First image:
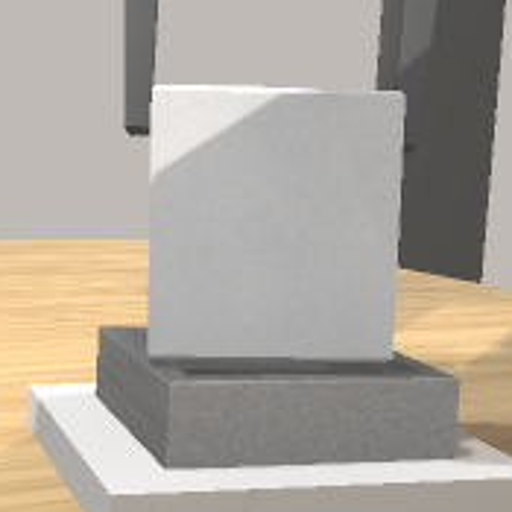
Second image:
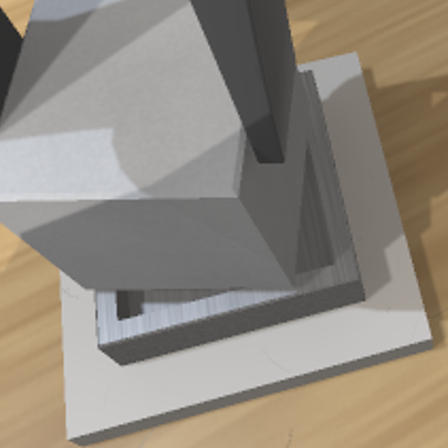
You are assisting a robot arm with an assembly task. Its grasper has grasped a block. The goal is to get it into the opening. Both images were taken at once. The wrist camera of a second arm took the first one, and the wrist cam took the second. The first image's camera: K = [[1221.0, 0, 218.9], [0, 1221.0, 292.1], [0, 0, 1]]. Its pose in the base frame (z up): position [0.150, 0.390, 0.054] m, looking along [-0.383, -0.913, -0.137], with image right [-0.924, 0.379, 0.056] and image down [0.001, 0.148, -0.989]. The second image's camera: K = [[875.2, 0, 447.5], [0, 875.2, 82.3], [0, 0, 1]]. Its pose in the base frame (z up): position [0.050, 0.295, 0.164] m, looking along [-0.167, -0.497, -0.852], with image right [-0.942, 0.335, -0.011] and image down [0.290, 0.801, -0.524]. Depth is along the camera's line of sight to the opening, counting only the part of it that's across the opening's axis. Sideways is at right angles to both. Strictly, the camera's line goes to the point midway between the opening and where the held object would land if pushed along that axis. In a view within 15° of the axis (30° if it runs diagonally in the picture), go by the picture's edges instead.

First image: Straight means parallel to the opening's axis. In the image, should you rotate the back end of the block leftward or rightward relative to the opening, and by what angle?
Rightward, 2°

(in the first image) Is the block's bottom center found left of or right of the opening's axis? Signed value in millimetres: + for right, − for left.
-1.0

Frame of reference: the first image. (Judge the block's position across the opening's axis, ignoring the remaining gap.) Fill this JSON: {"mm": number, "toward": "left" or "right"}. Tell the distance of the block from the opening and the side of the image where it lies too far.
{"mm": 1.0, "toward": "left"}

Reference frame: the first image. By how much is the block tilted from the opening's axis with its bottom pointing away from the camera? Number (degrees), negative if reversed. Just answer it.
1

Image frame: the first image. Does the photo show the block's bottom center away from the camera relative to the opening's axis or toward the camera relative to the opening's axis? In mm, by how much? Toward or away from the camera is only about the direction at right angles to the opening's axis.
Toward, 0.5 mm

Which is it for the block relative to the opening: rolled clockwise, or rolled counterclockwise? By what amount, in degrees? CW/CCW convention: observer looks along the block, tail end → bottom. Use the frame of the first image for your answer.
Clockwise, 15°
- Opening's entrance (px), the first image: (266, 349)
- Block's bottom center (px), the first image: (260, 339)
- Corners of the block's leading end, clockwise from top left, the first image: (153, 319), (350, 322), (386, 362), (152, 359)
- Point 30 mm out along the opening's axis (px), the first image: (278, 158)
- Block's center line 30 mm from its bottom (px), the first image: (266, 146)
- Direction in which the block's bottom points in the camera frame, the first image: [-0.02, 0.99, 0.15]
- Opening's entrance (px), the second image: (214, 195)
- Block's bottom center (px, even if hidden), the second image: (205, 193)
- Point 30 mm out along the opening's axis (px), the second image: (166, 113)
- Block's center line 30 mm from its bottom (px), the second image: (149, 111)
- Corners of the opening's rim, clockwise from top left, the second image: (103, 133), (297, 87), (335, 264), (117, 321)
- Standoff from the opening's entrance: 1.7 mm
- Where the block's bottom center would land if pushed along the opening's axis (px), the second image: (207, 197)
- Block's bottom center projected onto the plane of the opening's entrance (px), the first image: (259, 349)
